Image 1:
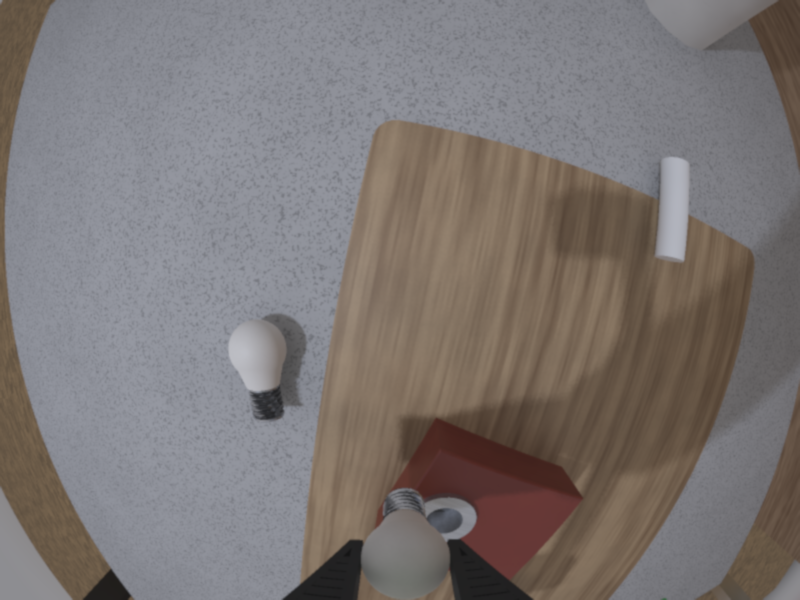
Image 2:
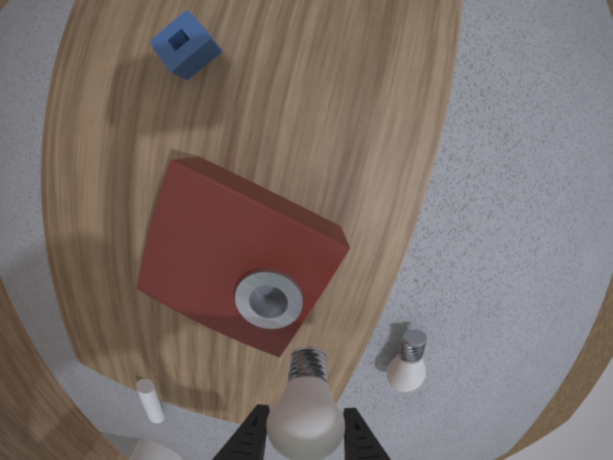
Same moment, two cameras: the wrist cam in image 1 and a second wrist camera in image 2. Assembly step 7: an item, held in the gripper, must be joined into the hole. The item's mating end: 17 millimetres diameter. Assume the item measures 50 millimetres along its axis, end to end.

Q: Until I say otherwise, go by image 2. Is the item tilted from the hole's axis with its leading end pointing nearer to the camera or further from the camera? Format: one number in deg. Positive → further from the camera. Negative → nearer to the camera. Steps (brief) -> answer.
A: If it were straight, the item would be seen about 45° from end-on
It's seen about 52° from end-on
Its tail end leans 52 - 45 = 7° further from the camera, so its leading end points nearer to the camera
Answer: -7
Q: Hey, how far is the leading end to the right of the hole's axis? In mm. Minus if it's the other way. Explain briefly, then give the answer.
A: Leading end at x=308, y=357, hole at x=268, y=302
Gap along the axis ≈ 11.9 mm
Pushed straight in, it lands at x=308, y=340
Its miss has a component of 43.3 px to the right
Scale that way ≈ 2.13 px/mm
Offset = 43.3 / 2.13 = 20.3 mm
Answer: 20.3
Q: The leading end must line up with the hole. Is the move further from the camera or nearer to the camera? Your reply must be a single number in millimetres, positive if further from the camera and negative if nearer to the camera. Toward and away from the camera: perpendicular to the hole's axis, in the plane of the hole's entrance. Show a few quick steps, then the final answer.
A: Image 2: leading end at x=308, y=357, hole at x=268, y=302
Image 1: leading end at x=404, y=503, hole at x=444, y=521
Let g be the gap along the axis, d the offset away from image 2's camera, and s the offset to the right in image 2
s ≈ 20.3 mm
In image 2 it looks 21.0 mm out along the axis: 0.56 g + 0.82 d - 0.12 s = 21.0
In image 1 it looks -9.5 mm out along the axis: 0.69 g - 0.71 d - 0.15 s = -9.5
Solving: g = 11.8 mm, d = 20.5 mm
Answer: -20.5
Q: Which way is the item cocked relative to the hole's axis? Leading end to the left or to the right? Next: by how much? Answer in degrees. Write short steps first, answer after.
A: Leading end at x=308, y=357
30 mm back along its center line: x=306, y=414
If it were straight, that would be at x=309, y=410
The difference has a component of 2.2 px to the left
At about 2.66 px/mm, that's 2.2 / 2.66 = 0.8 mm
Its tail end leans asin(0.8 / 30) = 2° that way, so its leading end points to the right
Answer: Right, 2°
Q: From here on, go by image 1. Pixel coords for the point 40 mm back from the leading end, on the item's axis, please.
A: x=405, y=568
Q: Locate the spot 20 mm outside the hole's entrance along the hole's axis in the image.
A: x=447, y=550
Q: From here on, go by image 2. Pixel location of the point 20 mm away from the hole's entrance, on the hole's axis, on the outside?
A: x=262, y=330
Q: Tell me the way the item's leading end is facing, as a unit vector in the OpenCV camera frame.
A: [0.04, -0.41, 0.91]
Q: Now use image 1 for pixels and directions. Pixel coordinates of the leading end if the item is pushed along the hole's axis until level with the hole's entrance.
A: x=405, y=486
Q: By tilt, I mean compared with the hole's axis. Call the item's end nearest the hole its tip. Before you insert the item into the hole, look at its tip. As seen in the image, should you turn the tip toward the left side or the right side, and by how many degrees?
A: The right side, 2 degrees
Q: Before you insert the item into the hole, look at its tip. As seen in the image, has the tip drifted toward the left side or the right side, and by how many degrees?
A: The left side, 2 degrees
